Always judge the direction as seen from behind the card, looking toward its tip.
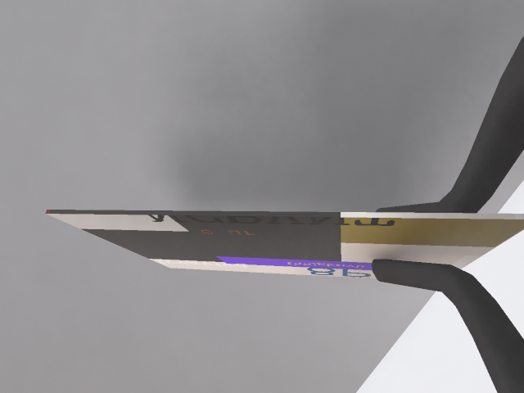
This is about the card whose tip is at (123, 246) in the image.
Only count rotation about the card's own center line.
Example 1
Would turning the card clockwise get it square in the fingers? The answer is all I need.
No

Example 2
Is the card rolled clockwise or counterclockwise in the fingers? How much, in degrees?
15° clockwise
